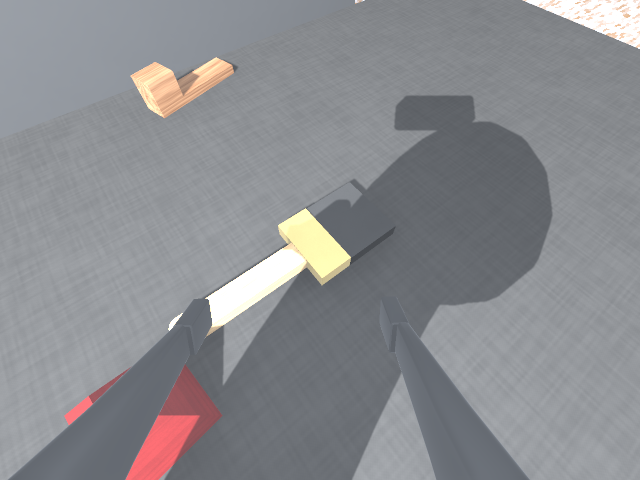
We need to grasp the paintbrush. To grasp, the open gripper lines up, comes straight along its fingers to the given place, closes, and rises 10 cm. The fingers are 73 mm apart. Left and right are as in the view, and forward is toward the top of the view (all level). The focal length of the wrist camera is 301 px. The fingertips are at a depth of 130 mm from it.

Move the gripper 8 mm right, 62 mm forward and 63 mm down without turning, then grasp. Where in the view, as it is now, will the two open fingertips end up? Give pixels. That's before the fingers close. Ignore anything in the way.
(265, 252) and (367, 251)

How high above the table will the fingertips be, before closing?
12 mm

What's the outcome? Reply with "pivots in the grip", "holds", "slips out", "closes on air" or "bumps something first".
bumps something first

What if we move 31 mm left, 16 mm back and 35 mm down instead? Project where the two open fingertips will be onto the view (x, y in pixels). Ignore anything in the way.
(165, 362) and (309, 361)

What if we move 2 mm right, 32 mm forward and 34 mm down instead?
(242, 275) and (367, 273)
